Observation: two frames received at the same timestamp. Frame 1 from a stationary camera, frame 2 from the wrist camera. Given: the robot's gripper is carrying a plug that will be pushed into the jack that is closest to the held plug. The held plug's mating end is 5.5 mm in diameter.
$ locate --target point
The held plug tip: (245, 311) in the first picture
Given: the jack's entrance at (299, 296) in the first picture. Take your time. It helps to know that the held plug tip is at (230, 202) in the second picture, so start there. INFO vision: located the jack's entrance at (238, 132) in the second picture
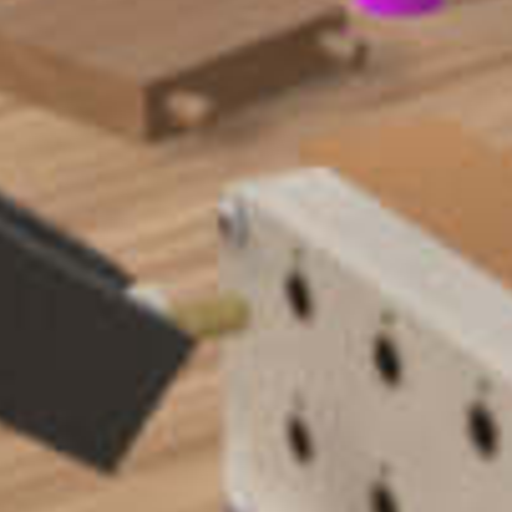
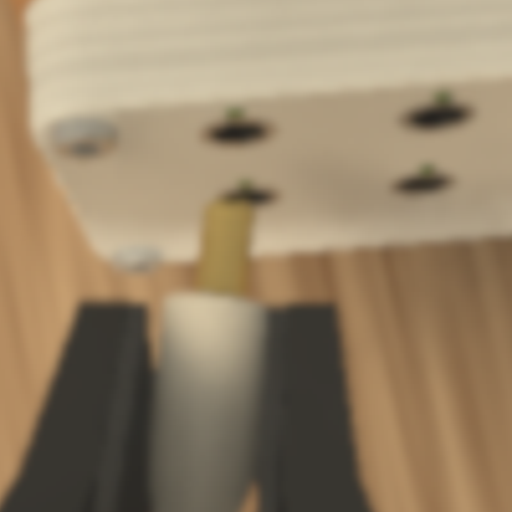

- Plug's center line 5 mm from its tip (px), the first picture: (208, 319)
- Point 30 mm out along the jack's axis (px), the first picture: (91, 348)
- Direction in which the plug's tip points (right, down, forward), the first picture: [0.90, -0.28, 0.32]
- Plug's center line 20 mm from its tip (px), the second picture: (209, 392)
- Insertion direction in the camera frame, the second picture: [-0.08, -0.98, 0.18]
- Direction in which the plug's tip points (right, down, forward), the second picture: [0.10, -0.99, 0.10]
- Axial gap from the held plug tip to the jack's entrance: 7 mm
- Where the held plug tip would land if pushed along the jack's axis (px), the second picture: (225, 137)
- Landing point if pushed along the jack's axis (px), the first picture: (293, 299)
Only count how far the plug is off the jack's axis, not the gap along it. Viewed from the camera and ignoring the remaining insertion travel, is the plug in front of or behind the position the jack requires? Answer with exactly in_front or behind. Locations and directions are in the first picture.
behind
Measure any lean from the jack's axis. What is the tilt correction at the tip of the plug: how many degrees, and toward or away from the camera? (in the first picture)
11° away from the camera
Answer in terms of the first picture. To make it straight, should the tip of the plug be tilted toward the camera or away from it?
The tip should be tilted 11° away from the camera.
